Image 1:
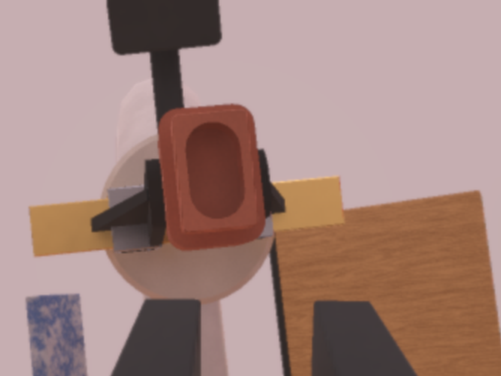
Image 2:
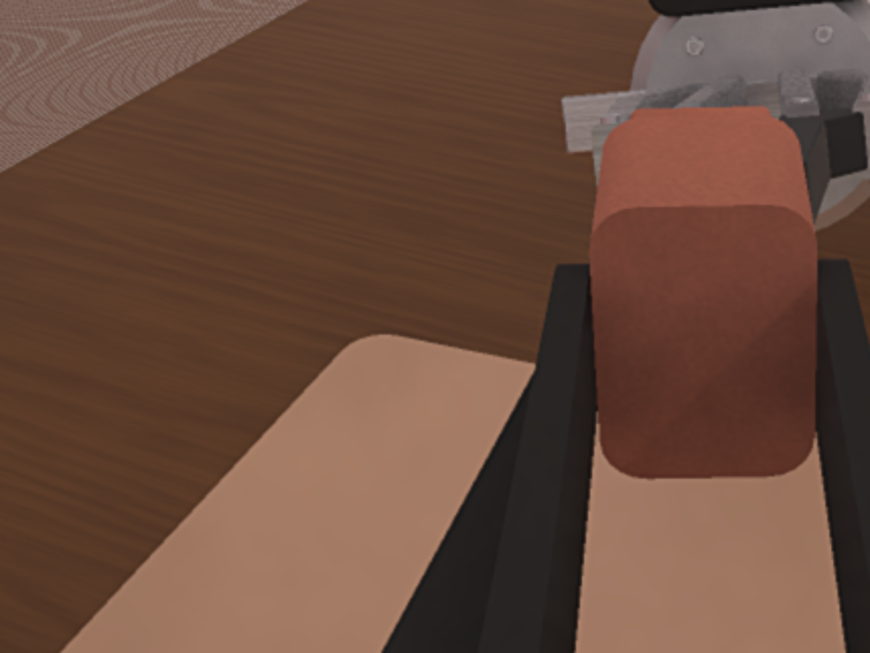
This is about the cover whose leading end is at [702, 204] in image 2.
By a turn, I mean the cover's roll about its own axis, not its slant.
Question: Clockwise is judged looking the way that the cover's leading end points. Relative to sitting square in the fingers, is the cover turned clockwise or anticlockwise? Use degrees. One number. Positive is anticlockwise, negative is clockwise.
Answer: 0

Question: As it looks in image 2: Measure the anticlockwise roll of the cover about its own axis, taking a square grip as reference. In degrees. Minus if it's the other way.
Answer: 0

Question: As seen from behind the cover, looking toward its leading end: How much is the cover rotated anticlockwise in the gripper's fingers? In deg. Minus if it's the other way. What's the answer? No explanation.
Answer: 0
